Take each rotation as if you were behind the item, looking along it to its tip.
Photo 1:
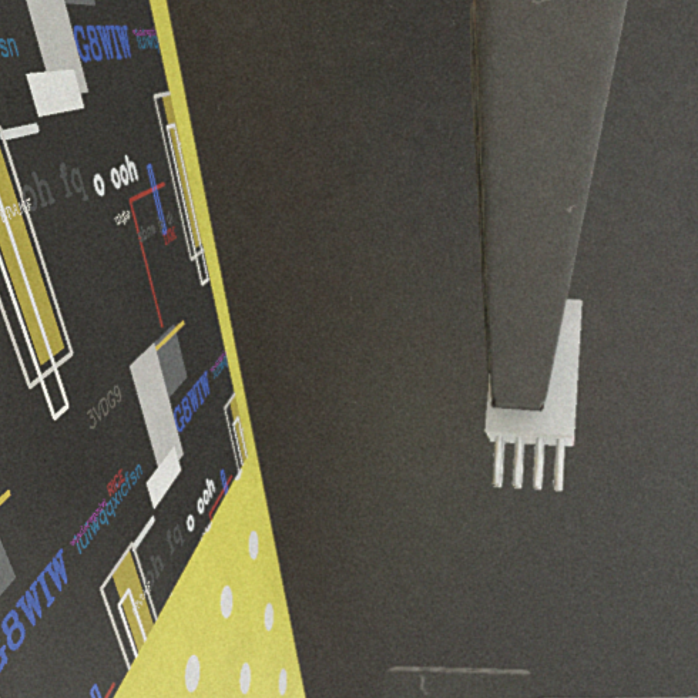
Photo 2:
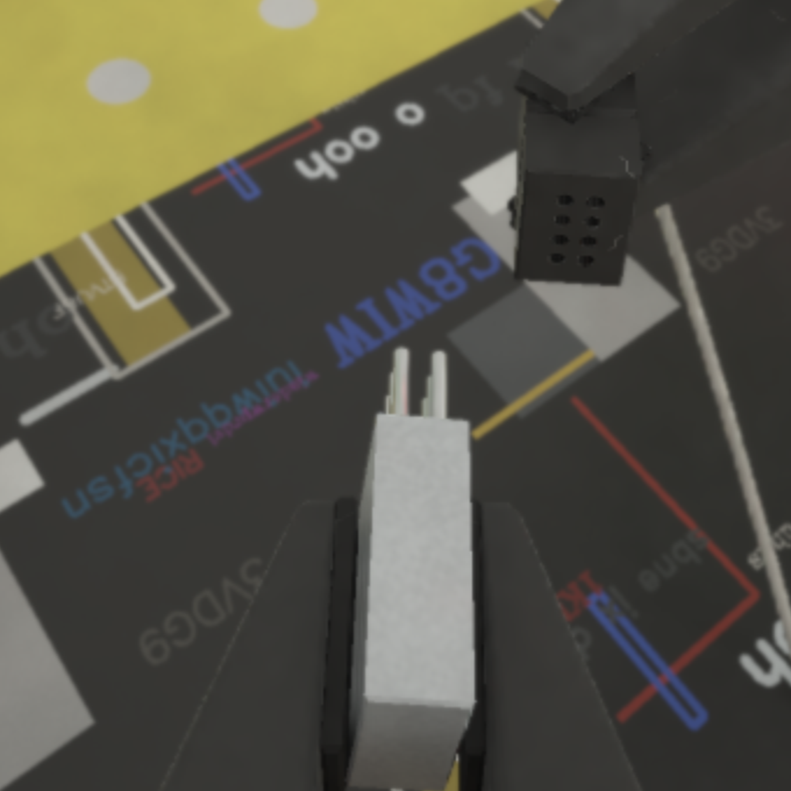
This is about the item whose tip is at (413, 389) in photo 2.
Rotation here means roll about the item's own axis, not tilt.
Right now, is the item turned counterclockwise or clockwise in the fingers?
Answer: Clockwise
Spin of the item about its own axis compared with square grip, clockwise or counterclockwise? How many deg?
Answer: Clockwise, 6.5°
